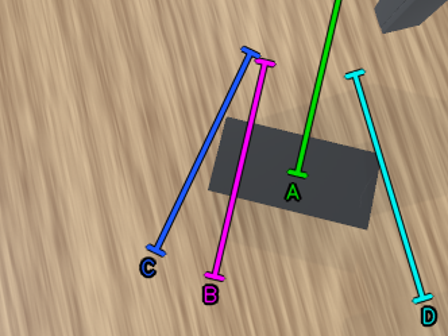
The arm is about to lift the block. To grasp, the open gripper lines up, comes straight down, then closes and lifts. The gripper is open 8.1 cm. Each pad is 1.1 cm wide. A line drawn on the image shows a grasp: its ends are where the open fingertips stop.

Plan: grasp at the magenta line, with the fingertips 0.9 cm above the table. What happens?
It's held firmly, and lifts cleanly.
